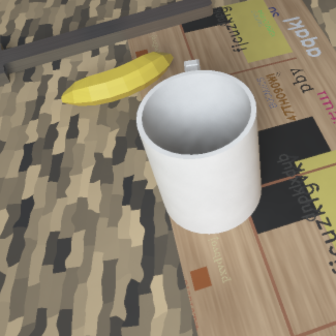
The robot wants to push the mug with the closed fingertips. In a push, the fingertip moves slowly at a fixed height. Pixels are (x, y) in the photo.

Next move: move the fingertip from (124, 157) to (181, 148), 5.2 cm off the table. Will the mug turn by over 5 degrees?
No.

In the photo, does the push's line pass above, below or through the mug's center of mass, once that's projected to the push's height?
Through it

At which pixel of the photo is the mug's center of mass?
(205, 153)

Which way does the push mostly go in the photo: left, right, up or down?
right
